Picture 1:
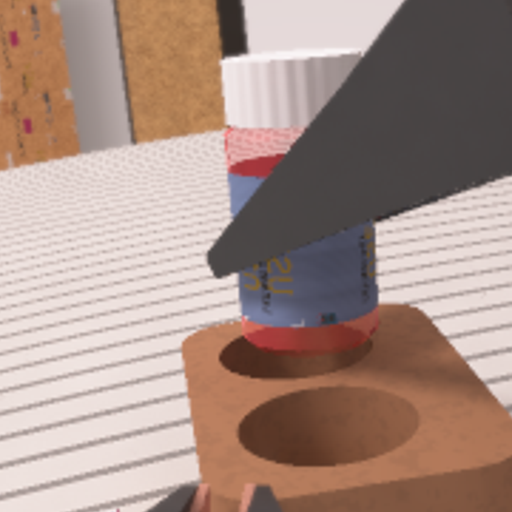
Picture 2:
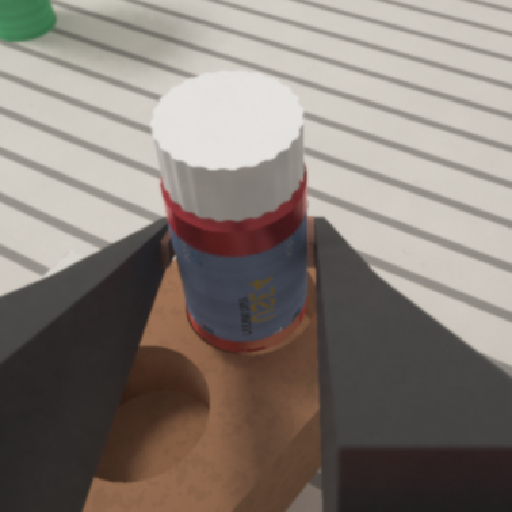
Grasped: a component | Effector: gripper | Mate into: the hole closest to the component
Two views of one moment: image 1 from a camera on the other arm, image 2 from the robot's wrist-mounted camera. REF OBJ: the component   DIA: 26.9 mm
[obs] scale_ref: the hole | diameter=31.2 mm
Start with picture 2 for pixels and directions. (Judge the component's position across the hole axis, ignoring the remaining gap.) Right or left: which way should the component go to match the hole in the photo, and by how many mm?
Right, 1 mm
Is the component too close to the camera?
Yes.
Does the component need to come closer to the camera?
No.
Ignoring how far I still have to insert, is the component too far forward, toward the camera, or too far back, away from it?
It's too far forward.
